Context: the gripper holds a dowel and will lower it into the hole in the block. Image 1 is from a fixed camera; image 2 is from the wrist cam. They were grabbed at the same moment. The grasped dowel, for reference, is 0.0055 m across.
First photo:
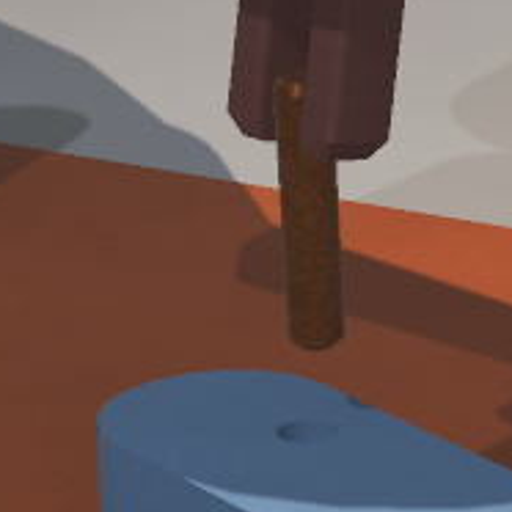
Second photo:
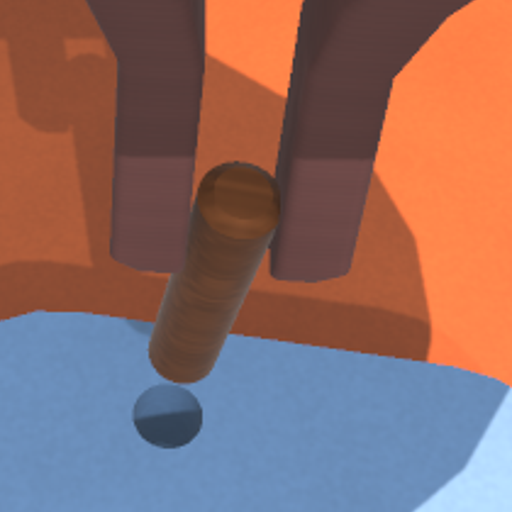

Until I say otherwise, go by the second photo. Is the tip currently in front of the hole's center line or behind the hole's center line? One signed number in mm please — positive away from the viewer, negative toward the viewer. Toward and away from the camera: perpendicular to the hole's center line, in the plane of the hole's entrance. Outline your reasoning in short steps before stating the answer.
The second photo: tip at (180, 355), hole at (167, 415)
The first photo: tip at (317, 342), hole at (307, 431)
Let g be the gap along the axis, d the offset away from the second photo's camera, and s the offset to the right in the second photo
s ≈ 0.5 mm
In the second photo it looks 4.8 mm out along the axis: 0.42 g + 0.91 d = 4.8
In the first photo it looks 8.5 mm out along the axis: 0.93 g + 0.21 d - 0.3 s = 8.5
Solving: g = 9.1 mm, d = 1.1 mm
Answer: 1.1
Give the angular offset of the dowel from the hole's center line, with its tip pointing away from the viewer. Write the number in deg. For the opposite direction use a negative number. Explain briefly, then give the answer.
If it were straight, the dowel would be seen about 28° from end-on
It's seen about 23° from end-on
Its top leans 28 - 23 = 5° toward the viewer, so its tip points away from the viewer
Answer: 5
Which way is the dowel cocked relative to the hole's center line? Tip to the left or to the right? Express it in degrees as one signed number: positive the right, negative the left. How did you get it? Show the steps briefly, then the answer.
Tip at (180, 355)
20 mm back along its center line: (222, 247)
If it were straight, that would be at (198, 217)
The difference has a component of 27.3 px to the right
At about 14.92 px/mm, that's 27.3 / 14.92 = 1.8 mm
Its top leans asin(1.8 / 20) = 5° that way, so its tip points to the left
Answer: -5
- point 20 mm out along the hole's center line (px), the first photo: (301, 234)
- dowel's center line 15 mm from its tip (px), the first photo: (309, 201)
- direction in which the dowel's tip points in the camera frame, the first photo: [0.00, 0.90, 0.43]
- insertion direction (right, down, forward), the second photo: [0.00, 0.59, 0.81]
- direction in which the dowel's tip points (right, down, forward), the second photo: [-0.08, 0.49, 0.87]
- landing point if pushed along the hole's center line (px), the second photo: (174, 404)
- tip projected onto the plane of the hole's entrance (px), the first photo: (319, 429)
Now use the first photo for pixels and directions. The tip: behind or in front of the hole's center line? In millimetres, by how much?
0.3 mm behind
